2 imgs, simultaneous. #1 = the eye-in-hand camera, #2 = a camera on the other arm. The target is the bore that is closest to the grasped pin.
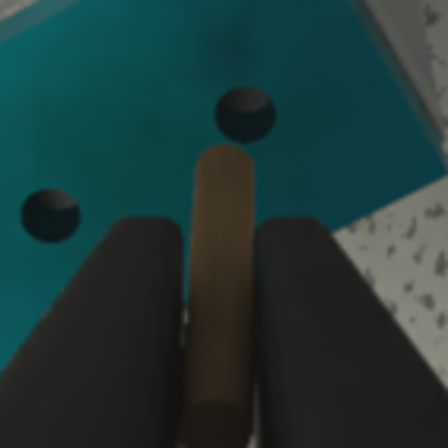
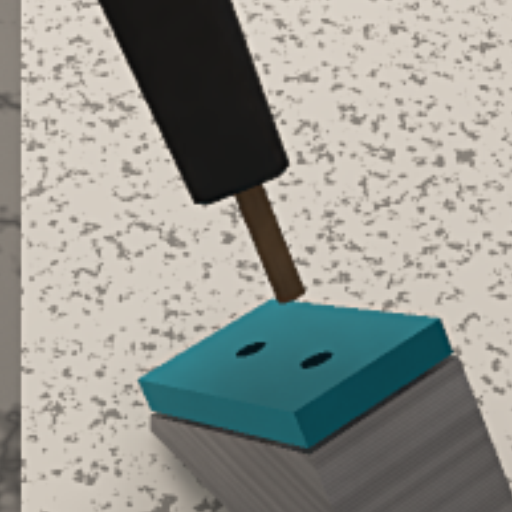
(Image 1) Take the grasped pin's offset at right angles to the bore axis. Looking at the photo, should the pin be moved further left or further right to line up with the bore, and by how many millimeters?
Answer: Further right, 1.5 mm
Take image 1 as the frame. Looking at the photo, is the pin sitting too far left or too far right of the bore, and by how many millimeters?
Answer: Too far left, 1.5 mm
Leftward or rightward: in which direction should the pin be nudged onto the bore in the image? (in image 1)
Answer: Rightward
